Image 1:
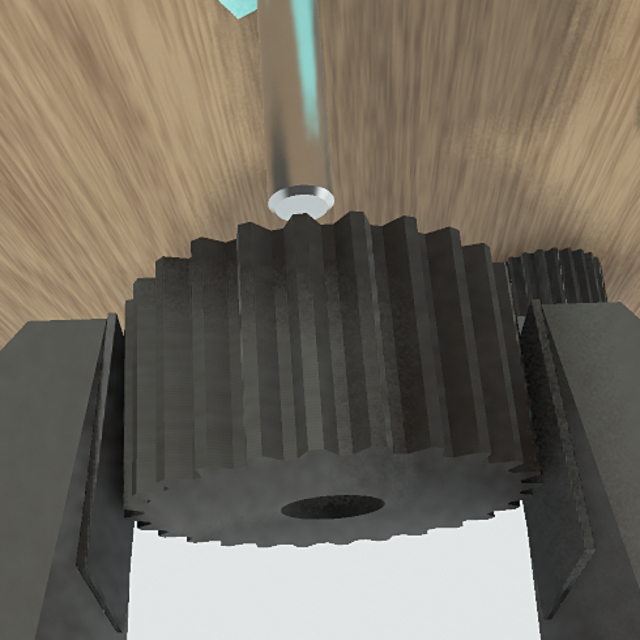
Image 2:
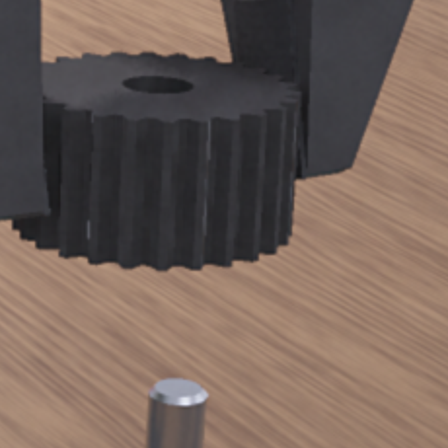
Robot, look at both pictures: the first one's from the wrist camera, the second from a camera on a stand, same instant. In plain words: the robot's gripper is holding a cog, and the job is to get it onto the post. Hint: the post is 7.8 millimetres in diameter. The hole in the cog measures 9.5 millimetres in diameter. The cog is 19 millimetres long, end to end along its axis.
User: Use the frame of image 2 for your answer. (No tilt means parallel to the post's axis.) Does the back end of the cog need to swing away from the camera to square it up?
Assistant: No

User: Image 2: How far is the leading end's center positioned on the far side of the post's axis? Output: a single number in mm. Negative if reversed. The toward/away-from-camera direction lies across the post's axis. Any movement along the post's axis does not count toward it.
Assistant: 10.3

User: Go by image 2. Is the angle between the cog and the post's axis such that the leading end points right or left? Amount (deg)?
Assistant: 1.0° right

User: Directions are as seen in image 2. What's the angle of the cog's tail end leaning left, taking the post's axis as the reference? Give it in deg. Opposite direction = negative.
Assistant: 1.0

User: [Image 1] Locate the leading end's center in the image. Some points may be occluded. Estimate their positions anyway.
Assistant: [318, 315]

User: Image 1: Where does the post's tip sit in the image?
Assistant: [301, 208]

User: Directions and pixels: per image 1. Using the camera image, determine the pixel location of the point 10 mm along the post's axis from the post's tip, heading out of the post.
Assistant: [307, 286]

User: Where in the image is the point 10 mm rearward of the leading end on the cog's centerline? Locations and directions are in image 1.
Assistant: [325, 410]

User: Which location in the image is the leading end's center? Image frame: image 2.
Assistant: [151, 227]

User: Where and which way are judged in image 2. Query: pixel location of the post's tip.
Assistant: [178, 387]

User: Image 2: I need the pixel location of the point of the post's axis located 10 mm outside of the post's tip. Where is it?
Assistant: [183, 317]

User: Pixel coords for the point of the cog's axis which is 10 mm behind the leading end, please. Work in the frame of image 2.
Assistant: [154, 154]

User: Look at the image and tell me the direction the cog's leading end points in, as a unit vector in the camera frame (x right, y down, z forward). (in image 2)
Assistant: [-0.06, 0.93, 0.37]

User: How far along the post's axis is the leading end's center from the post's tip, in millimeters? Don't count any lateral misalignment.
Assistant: 18.5 mm

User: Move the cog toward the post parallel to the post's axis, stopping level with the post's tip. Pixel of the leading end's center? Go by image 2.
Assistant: [143, 356]

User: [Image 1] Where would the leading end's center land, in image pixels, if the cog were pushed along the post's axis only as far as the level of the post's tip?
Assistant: [306, 152]

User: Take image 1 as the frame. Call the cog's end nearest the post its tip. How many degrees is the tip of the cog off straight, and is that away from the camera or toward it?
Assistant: 2.2°, away from the camera

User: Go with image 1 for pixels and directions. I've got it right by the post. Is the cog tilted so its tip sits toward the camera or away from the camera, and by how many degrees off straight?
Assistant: Tip away from the camera, 2.2°
